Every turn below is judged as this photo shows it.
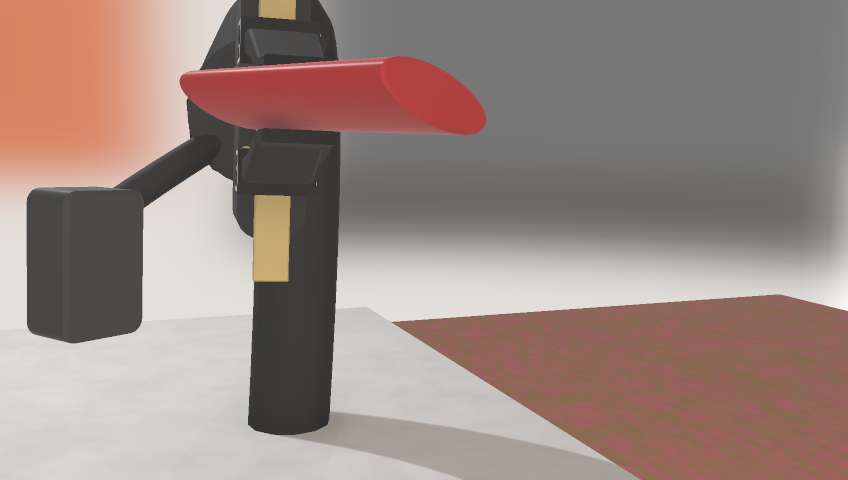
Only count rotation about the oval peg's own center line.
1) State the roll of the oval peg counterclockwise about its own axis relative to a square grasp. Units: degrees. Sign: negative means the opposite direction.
-17
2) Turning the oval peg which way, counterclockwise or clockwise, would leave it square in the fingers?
counterclockwise
